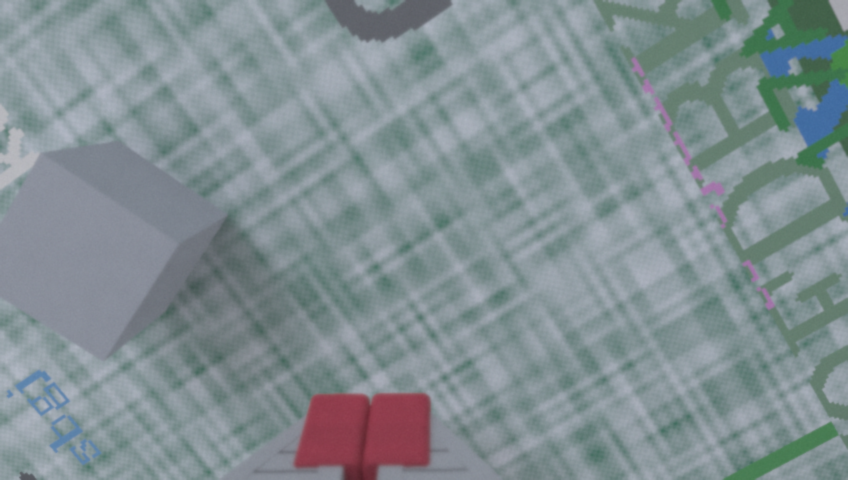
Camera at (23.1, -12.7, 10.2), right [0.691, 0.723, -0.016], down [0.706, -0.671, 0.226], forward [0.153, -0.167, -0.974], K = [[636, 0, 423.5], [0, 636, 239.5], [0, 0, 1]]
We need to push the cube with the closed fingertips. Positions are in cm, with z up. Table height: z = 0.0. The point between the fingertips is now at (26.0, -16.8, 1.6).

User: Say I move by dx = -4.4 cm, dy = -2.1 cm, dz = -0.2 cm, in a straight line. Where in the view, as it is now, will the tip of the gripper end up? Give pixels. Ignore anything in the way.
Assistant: (65, 319)

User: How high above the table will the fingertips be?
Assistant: 1.4 cm

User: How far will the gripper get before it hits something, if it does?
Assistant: About 2.7 cm

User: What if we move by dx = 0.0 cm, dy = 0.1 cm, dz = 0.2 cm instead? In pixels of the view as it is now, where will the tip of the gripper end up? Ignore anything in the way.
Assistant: (376, 436)

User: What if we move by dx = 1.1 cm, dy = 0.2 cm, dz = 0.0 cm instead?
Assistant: (434, 469)

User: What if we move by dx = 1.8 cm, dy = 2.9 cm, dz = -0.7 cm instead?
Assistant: (586, 371)

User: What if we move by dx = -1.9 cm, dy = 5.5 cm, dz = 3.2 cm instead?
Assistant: (642, 68)
